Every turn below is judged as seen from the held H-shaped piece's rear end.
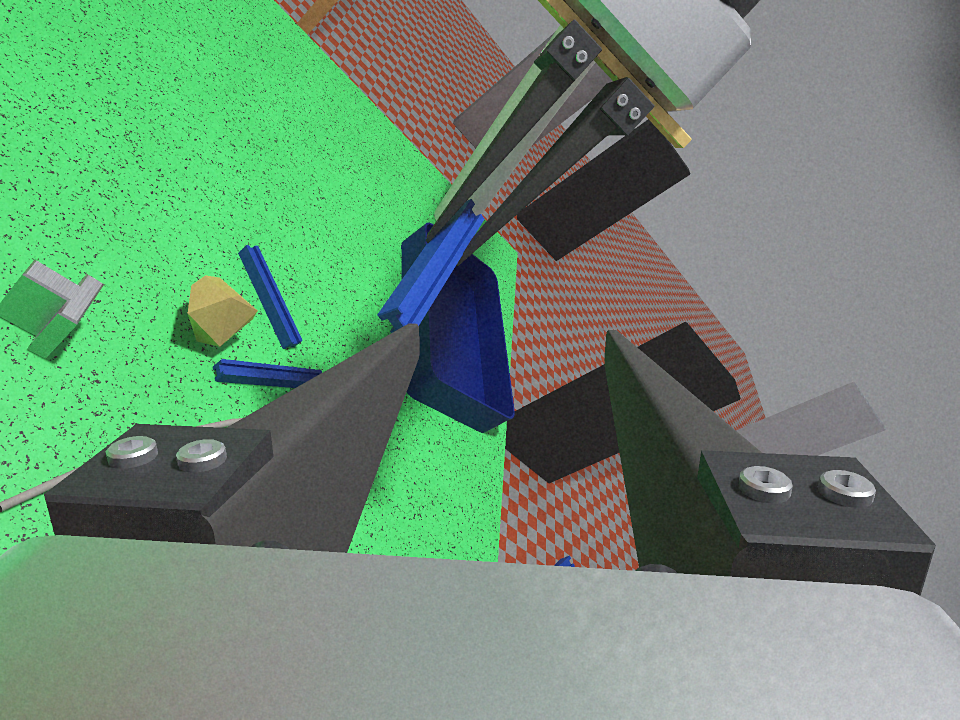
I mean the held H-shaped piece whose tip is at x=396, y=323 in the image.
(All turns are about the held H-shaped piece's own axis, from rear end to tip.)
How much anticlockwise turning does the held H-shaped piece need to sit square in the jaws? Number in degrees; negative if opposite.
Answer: -17.4
